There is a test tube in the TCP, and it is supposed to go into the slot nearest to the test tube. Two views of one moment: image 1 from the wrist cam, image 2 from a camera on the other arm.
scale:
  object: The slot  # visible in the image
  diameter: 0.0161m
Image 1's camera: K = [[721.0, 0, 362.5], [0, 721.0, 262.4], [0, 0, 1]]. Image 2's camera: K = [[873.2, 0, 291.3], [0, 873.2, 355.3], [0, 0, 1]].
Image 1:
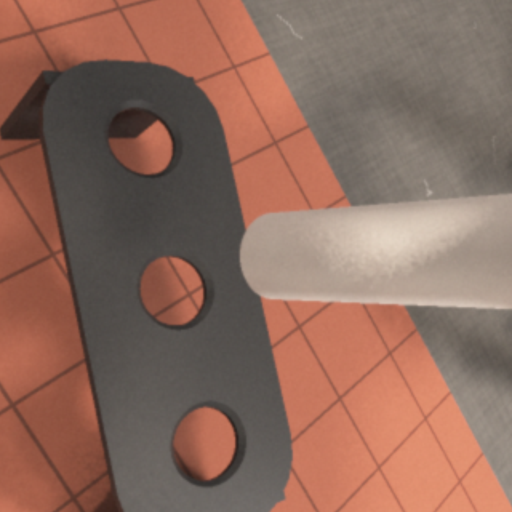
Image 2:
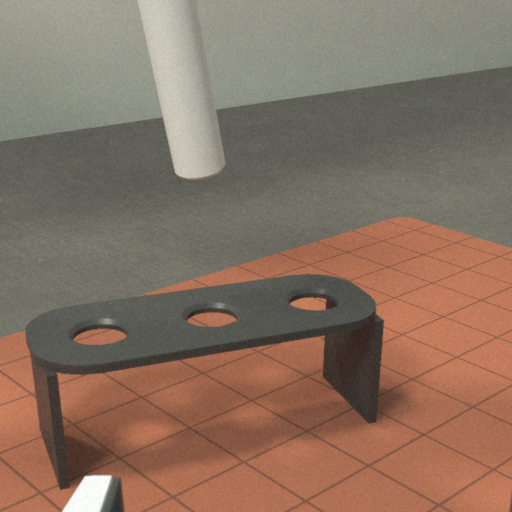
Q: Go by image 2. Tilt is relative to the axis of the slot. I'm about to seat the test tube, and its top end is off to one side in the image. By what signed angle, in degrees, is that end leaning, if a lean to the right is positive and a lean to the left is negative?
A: -9°

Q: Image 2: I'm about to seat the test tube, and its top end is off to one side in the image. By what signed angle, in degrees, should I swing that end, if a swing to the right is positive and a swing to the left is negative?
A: 9°

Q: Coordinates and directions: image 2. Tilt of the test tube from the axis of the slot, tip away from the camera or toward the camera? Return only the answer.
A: Away

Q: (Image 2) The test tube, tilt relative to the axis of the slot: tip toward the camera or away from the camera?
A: Away

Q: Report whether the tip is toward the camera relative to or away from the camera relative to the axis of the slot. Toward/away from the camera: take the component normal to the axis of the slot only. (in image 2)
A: Away

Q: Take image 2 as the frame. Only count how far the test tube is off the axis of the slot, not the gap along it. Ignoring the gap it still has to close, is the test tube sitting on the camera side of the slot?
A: No

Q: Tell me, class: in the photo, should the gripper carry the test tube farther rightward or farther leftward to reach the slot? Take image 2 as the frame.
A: It should carry it farther rightward.
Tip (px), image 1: (270, 256)
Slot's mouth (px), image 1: (176, 289)
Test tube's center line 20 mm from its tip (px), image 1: (354, 254)
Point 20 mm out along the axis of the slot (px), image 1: (219, 272)
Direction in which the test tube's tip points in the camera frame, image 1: [-0.74, 0.01, 0.67]
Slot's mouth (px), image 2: (211, 314)
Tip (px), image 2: (200, 169)
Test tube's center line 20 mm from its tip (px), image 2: (187, 104)
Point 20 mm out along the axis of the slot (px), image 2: (210, 254)
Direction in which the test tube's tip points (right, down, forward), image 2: [0.12, 0.79, 0.60]
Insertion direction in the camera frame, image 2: [-0.02, 0.89, 0.45]
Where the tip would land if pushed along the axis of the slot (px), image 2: (204, 310)
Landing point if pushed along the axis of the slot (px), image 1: (162, 296)

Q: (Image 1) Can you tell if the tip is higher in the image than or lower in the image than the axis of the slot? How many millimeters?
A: 0.5 mm lower
